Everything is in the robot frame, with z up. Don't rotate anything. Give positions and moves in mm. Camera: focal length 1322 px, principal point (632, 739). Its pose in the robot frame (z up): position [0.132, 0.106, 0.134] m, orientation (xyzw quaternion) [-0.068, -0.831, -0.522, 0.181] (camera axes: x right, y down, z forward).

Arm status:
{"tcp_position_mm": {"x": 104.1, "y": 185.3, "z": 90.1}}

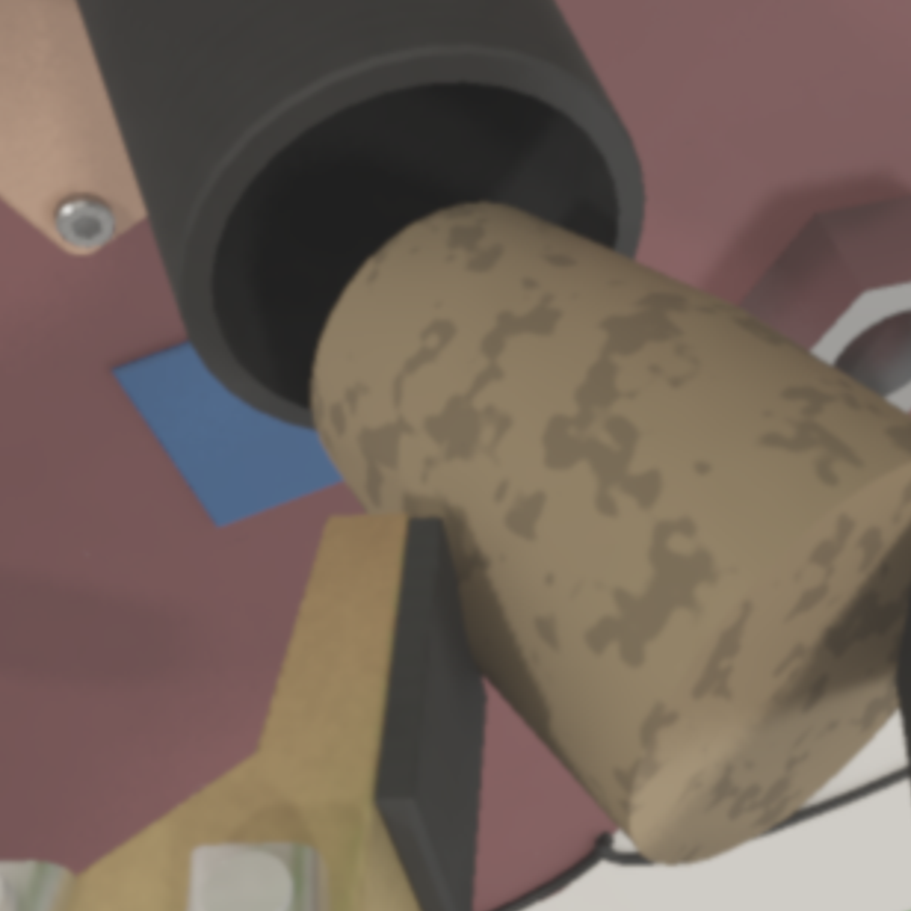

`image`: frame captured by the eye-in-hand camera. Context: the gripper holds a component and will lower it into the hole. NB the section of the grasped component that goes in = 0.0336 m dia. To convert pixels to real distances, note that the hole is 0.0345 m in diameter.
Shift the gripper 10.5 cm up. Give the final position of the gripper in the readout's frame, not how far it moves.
{"x": 104.1, "y": 185.3, "z": 195.1}
